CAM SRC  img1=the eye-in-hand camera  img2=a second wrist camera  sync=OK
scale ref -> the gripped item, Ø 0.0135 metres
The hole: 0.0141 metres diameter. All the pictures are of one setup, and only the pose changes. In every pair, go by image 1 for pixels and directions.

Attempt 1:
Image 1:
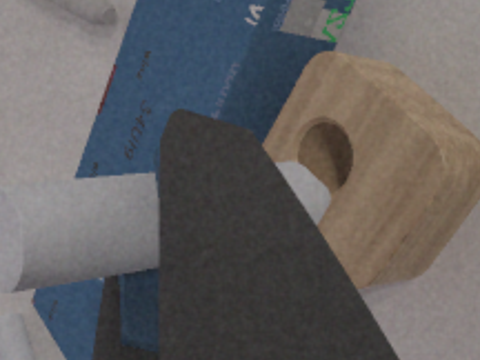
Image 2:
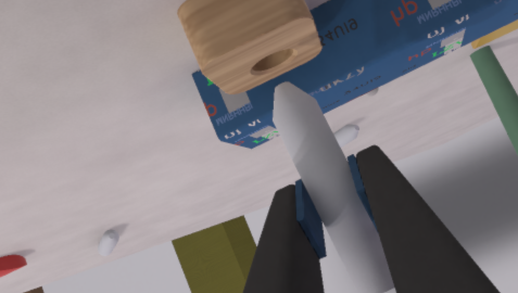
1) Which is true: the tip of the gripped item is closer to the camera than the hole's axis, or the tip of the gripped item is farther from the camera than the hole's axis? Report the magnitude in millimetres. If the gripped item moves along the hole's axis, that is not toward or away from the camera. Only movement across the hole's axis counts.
Closer, 9 mm
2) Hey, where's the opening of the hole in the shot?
(321, 158)

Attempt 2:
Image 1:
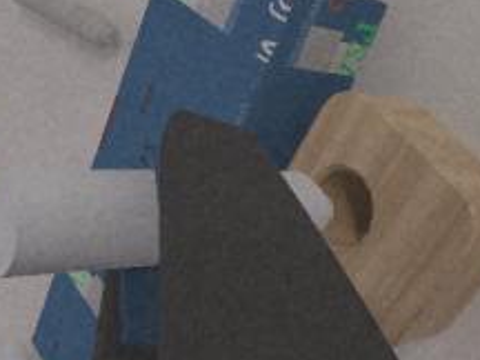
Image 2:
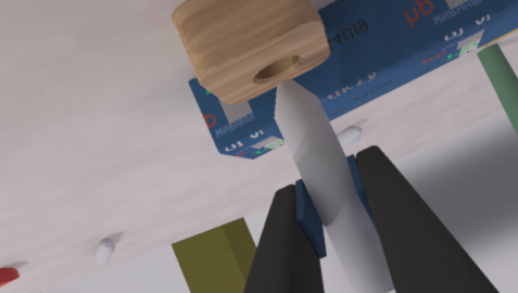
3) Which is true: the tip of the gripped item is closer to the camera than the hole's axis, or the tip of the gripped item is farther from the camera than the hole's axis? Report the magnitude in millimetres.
0 mm
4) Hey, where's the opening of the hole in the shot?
(338, 208)

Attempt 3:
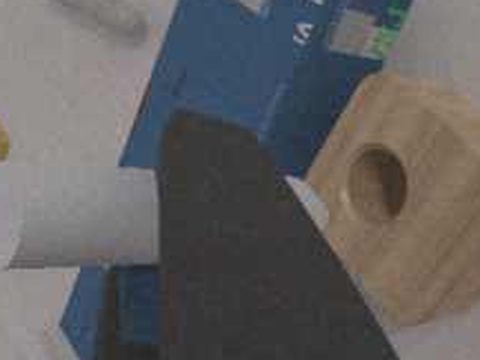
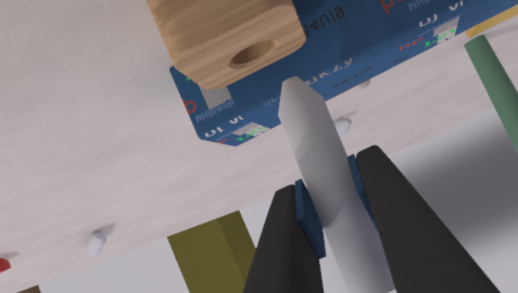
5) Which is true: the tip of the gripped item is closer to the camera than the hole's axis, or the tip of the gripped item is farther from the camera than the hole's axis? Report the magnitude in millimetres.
Farther, 4 mm
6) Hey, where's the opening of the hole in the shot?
(372, 186)

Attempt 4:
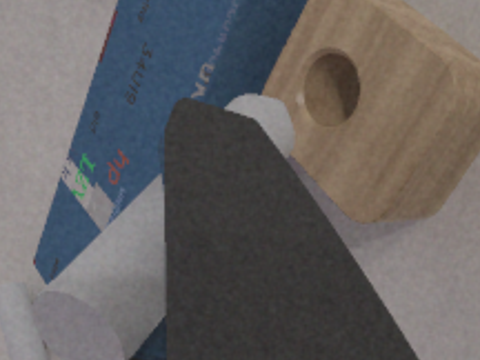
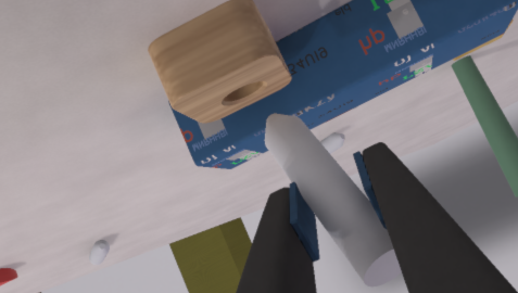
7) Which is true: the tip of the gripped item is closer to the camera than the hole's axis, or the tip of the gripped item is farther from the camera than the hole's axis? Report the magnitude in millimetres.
Farther, 2 mm
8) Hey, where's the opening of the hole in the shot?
(327, 89)
